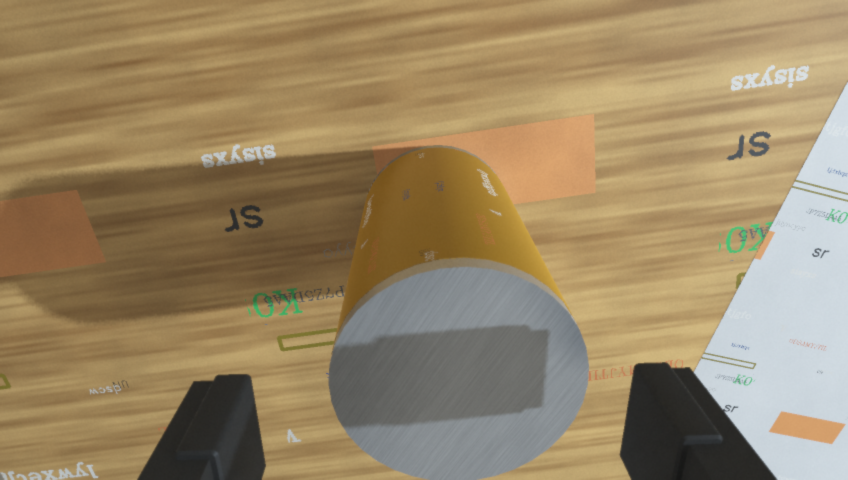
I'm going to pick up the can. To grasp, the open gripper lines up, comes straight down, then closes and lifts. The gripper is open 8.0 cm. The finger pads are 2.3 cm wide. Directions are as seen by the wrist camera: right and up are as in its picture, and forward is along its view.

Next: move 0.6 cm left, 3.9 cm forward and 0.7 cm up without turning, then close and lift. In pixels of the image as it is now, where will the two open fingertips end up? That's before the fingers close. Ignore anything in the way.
[278, 353] and [554, 345]

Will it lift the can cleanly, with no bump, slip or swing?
No

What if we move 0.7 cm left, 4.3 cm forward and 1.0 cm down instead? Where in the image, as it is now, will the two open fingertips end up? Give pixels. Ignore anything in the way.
[278, 406] and [548, 399]

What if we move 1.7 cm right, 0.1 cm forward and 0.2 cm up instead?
[337, 409] and [698, 398]

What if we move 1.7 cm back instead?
[232, 452] and [658, 439]

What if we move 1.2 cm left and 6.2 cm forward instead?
[278, 359] and [519, 352]

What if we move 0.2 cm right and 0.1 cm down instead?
[266, 428] and [632, 417]

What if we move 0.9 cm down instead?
[260, 461] and [626, 450]

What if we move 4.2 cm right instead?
[452, 421] and [816, 411]
